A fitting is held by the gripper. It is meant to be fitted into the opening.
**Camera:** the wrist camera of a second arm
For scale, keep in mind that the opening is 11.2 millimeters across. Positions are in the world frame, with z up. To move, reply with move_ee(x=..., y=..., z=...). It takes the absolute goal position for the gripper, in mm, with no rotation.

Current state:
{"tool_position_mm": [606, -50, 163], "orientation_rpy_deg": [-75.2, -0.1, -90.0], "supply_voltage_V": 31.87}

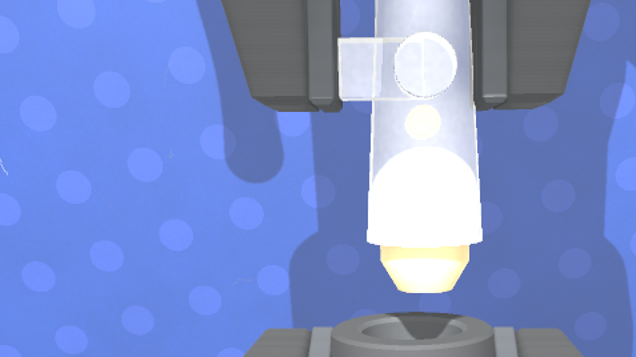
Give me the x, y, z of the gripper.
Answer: [606, -50, 163]
